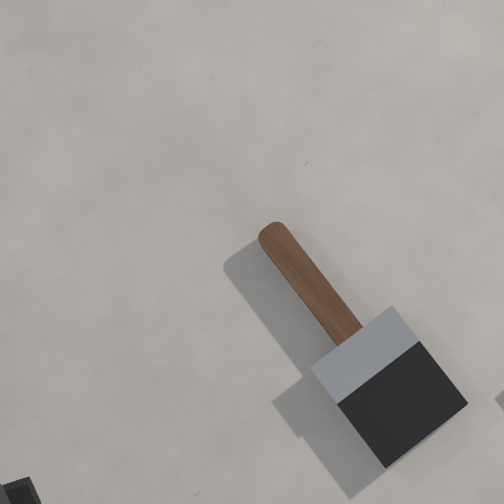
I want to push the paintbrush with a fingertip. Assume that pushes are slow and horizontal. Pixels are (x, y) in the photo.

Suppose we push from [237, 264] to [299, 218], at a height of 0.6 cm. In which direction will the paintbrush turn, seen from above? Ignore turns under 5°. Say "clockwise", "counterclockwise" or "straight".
clockwise
